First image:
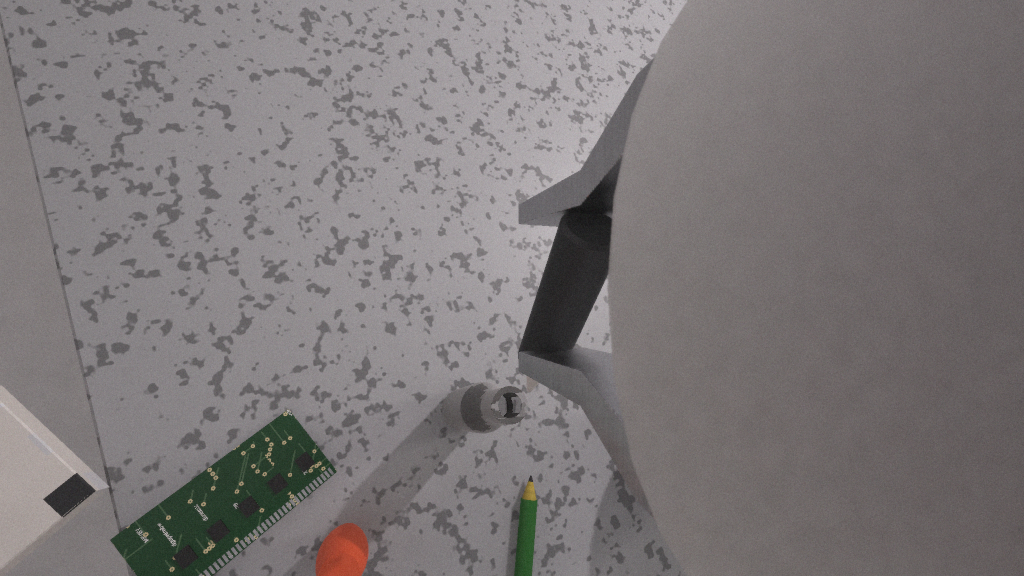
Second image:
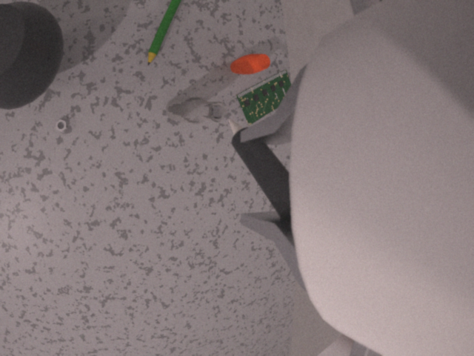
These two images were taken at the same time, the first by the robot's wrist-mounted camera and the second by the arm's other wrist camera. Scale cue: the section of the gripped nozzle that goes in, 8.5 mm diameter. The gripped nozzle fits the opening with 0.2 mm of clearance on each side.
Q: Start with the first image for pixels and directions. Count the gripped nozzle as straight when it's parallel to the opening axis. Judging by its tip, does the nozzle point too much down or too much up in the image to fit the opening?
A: down
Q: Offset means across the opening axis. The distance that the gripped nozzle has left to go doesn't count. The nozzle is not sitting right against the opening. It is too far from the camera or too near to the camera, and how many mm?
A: Too far from the camera, by 1.2 mm.
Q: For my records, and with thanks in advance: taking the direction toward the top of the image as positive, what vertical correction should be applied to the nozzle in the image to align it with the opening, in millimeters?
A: -4.1 mm
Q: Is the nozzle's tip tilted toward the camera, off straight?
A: No.
